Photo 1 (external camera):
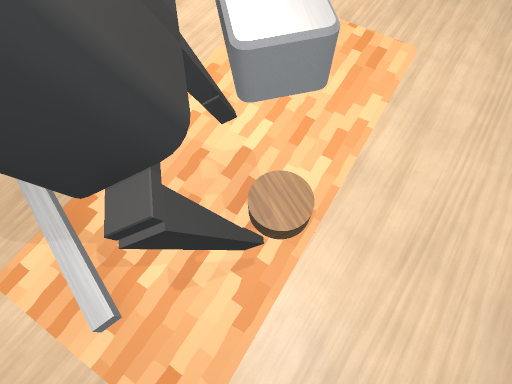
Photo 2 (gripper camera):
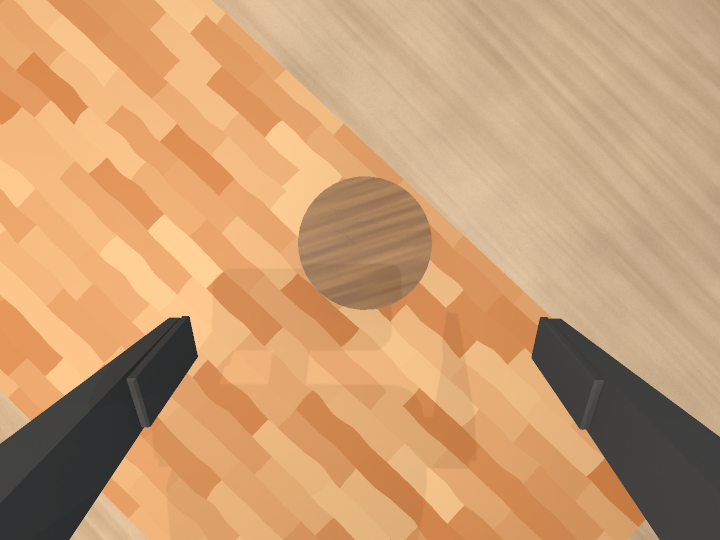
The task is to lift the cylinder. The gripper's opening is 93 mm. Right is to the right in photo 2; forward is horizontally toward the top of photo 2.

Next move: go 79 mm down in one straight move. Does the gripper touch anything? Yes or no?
Yes
